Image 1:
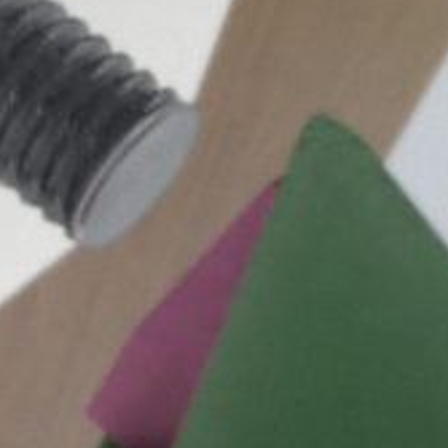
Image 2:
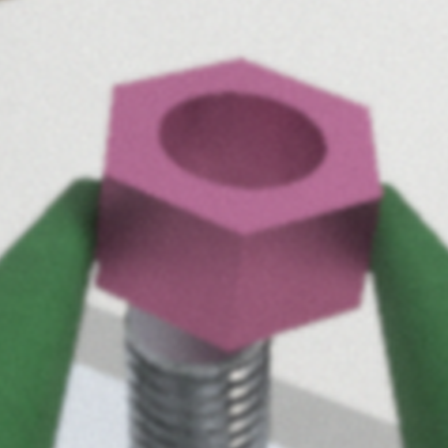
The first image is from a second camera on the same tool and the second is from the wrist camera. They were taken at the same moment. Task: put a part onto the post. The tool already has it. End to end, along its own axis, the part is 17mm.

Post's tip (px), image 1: (142, 179)
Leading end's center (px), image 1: (205, 276)
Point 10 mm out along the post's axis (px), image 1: (214, 235)
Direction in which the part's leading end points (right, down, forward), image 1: [-0.75, -0.65, 0.04]
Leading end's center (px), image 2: (228, 251)
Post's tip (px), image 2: (198, 312)
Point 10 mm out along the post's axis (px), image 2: (198, 254)
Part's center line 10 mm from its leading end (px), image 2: (236, 186)
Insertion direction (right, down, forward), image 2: [-0.01, 0.80, 0.60]
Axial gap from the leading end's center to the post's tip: 0.0120 m
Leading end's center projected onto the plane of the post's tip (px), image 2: (227, 321)
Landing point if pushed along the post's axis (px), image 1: (118, 208)
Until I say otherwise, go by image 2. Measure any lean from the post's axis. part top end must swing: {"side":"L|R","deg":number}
{"side":"L","deg":5}
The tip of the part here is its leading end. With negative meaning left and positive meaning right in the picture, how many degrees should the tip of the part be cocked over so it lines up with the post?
5°
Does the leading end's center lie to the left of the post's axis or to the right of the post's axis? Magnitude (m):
0.0037 m right
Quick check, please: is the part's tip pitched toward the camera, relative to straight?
Yes
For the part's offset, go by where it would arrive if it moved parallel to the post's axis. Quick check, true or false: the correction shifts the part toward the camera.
False
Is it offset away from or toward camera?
Toward
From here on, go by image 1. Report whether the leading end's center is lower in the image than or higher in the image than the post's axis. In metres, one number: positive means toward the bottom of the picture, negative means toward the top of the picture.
0.0040
